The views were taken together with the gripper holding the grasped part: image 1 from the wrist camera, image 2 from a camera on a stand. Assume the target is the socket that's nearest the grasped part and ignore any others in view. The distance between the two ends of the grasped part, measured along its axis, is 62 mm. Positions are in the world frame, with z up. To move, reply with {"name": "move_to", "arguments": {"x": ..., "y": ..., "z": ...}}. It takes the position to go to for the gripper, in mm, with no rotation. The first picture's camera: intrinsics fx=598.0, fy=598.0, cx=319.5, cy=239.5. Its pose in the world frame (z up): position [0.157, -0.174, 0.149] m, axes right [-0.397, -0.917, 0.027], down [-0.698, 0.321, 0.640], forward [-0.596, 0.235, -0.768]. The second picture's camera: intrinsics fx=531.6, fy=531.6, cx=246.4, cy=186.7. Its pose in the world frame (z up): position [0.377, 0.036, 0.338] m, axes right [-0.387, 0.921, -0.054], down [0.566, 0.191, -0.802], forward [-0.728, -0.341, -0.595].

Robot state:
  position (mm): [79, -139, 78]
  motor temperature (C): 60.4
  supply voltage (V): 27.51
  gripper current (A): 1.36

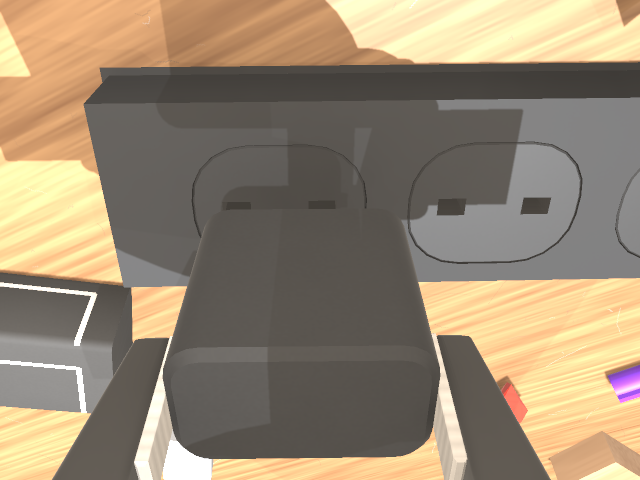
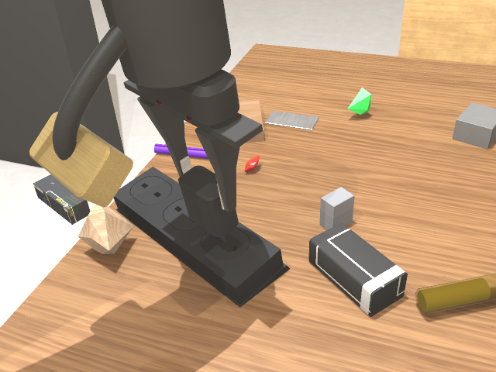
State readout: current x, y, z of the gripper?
[79, -139, 78]
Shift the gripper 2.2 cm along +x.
{"name": "move_to", "arguments": {"x": 101, "y": -139, "z": 78}}
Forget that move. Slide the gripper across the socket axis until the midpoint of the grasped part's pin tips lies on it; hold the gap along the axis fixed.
{"name": "move_to", "arguments": {"x": 80, "y": -132, "z": 78}}
